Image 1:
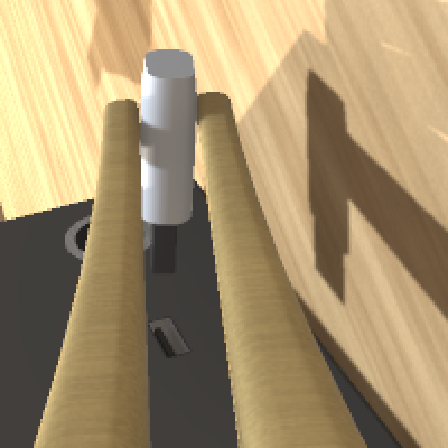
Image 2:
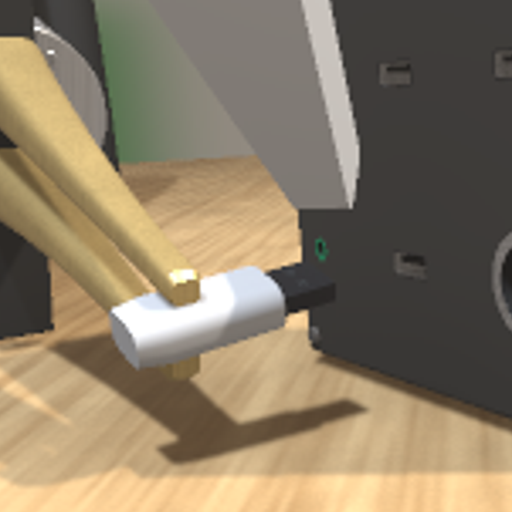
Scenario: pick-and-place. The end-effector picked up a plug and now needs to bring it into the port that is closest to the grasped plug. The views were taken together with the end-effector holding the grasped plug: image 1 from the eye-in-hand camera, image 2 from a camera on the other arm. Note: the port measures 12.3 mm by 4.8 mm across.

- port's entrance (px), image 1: [168, 337]
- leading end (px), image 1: [162, 257]
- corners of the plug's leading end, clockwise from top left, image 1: [150, 241], [172, 241], [175, 274], [151, 274]
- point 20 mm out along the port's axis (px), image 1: [161, 258]
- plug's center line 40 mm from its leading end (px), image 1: [169, 70]
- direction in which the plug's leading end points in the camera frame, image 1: [-0.01, 0.89, 0.46]
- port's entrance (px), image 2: [409, 265]
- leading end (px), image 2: [321, 279]
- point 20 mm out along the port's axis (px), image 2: [327, 280]
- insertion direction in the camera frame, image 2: [0.79, -0.17, 0.58]
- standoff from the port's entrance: 20.8 mm
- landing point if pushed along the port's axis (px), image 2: [407, 265]
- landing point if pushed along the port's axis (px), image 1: [170, 340]
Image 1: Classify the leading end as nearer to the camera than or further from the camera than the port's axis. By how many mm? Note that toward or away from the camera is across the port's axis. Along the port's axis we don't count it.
nearer, 1.1 mm
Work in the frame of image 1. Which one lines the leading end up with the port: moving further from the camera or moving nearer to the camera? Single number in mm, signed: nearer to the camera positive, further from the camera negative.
-1.1
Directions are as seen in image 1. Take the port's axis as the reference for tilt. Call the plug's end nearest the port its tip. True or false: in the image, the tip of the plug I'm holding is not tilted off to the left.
False
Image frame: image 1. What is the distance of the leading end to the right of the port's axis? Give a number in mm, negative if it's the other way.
0.3
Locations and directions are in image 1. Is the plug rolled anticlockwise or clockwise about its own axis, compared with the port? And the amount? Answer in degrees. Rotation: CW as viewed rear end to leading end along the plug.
clockwise, 17.8°
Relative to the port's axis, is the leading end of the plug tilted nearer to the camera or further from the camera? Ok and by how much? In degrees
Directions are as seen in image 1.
nearer, 1.7°
